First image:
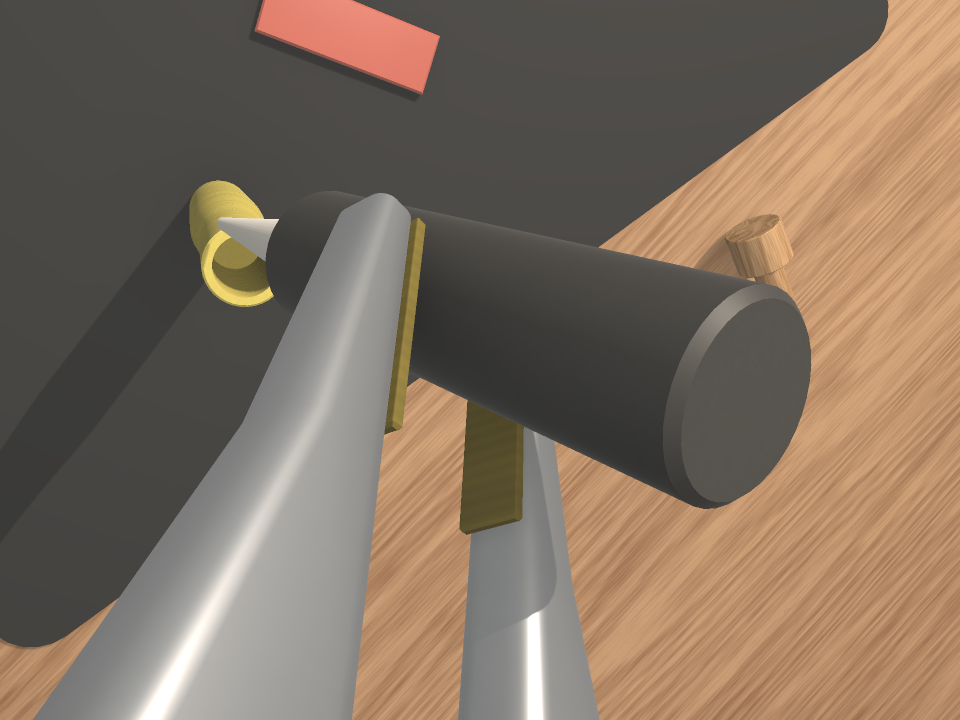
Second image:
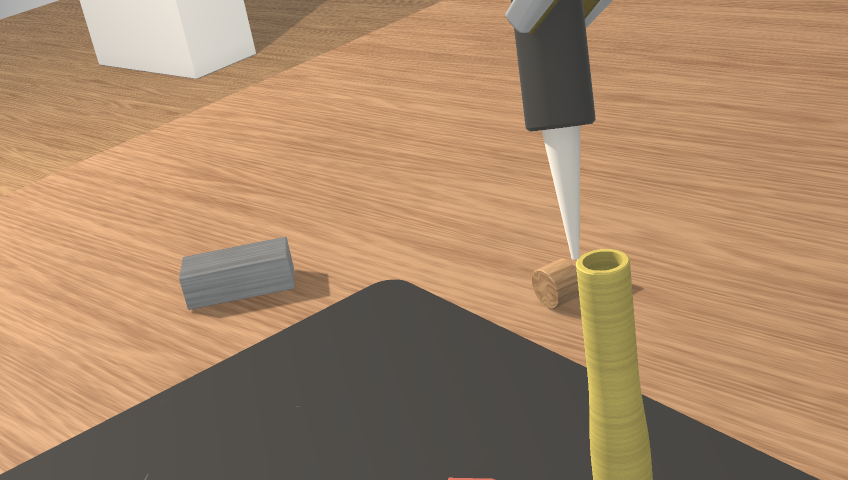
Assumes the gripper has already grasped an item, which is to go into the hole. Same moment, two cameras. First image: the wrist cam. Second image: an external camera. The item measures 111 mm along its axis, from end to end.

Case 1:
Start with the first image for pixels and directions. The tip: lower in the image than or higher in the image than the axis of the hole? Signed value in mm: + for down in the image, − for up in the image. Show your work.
Tip at (222, 223), hole at (244, 266)
Gap along the axis ≈ 4.2 mm
Pushed straight in, it lands at (221, 221)
Its miss has a component of 45.8 px up in the image
Scale that way ≈ 5.43 px/mm
Offset = 45.8 / 5.43 = 8.4 mm
Answer: -8.4
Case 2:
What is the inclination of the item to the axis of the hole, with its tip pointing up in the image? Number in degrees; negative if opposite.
3
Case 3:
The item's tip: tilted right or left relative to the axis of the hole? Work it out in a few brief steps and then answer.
Tip at (222, 223)
50 mm back along its center line: (369, 273)
If it were straight, that would be at (238, 261)
The difference has a component of 133.8 px right
At about 7.75 px/mm, that's 133.8 / 7.75 = 17.3 mm
Its back end leans asin(17.3 / 50) = 20° that way, so its tip points left
Answer: left
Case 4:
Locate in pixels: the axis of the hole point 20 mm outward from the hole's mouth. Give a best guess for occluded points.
(252, 283)
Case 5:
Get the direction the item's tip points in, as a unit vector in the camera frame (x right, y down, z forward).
[-0.62, -0.25, 0.74]
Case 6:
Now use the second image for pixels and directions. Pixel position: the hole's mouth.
(602, 260)
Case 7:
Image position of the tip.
(575, 259)
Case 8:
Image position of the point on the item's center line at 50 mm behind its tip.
(556, 83)
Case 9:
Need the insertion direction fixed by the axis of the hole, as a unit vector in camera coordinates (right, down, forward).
[0.16, 0.88, 0.44]
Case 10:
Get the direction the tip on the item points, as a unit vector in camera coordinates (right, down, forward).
[0.13, 0.99, 0.10]
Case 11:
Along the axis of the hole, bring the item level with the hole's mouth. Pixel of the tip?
(577, 271)
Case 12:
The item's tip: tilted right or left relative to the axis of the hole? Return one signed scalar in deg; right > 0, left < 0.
1
